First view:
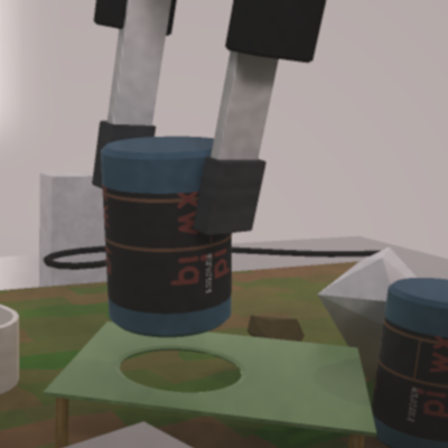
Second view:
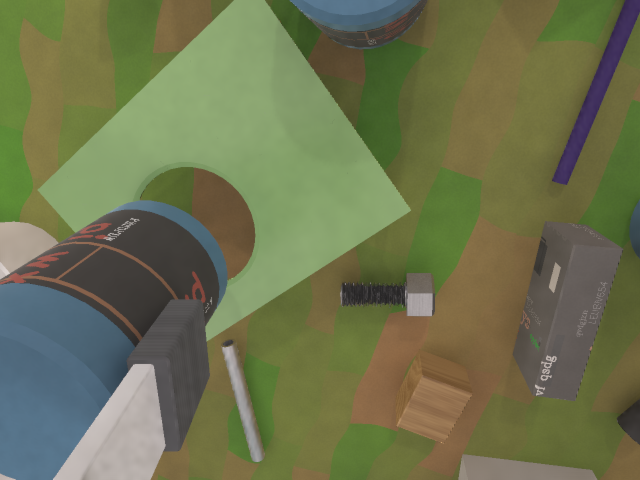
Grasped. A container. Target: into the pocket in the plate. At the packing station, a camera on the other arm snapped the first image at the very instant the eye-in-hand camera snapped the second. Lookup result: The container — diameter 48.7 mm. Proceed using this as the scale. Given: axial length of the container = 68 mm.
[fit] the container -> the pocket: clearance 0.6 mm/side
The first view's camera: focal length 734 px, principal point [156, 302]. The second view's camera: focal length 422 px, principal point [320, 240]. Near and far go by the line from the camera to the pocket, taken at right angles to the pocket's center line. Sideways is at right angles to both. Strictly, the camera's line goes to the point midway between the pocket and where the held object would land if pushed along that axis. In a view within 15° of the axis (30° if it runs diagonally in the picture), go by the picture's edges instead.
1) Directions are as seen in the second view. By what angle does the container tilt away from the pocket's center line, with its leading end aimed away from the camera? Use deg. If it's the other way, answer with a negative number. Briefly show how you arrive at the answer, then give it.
If it were straight, the container would be seen about 36° from end-on
It's seen about 40° from end-on
Its rear end leans 40 - 36 = 4° farther from the camera, so its leading end points closer to the camera
=> -4
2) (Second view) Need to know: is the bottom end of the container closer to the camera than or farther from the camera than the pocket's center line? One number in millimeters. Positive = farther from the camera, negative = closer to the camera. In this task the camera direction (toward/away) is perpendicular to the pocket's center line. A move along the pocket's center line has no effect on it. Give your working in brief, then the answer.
The second view: leading end at [163, 263], pocket at [194, 230]
The first view: leading end at [170, 316], pocket at [180, 367]
Let g be the gap along the axis, d the offset away from the second view's camera, and s the offset downward in the second view
s ≈ 3.1 mm
In the second view it looks 15.5 mm out along the axis: 0.51 g + 0.86 d - 0.02 s = 15.5
In the first view it looks 19.9 mm out along the axis: 0.94 g + 0.05 d - 0.35 s = 19.9
Solving: g = 22.1 mm, d = 5.0 mm
=> 5.0
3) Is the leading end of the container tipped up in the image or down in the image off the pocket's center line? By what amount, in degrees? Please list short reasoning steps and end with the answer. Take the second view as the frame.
Leading end at [163, 263]
50 mm back along its center line: [67, 358]
If it were straight, that would be at [61, 341]
The difference has a component of 17.8 px down in the image
At about 4.15 px/mm, that's 17.8 / 4.15 = 4.3 mm
Its rear end leans asin(4.3 / 50) = 5° that way, so its leading end points up in the image
=> up, 5°
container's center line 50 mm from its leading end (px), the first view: [167, 191]
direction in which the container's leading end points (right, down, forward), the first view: [0.03, 0.94, 0.34]
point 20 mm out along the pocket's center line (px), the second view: [170, 247]
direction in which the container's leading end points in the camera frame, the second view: [0.14, -0.42, 0.90]
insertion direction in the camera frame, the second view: [0.15, -0.33, 0.93]
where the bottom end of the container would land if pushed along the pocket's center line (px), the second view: [190, 242]
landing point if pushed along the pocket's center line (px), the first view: [167, 368]
